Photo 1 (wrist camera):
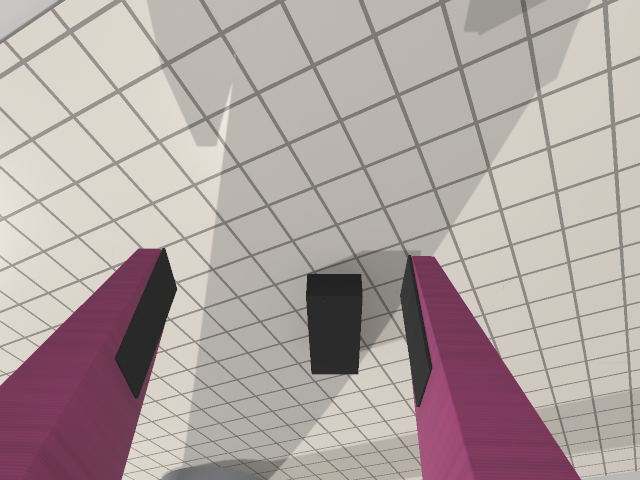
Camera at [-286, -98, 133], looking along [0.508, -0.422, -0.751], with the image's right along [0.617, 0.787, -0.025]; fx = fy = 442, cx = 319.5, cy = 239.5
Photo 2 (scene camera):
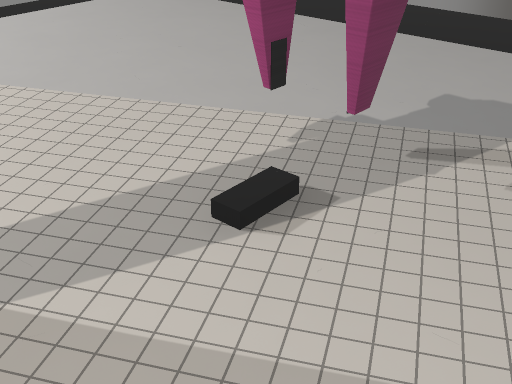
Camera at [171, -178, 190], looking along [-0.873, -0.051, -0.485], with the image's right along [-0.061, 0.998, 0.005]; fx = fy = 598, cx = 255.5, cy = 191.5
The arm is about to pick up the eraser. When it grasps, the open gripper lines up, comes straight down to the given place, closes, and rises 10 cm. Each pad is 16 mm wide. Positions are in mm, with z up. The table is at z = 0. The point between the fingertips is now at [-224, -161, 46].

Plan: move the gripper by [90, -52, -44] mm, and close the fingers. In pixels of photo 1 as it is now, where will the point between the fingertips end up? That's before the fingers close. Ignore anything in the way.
[332, 354]

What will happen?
It's held firmly, and lifts cleanly.
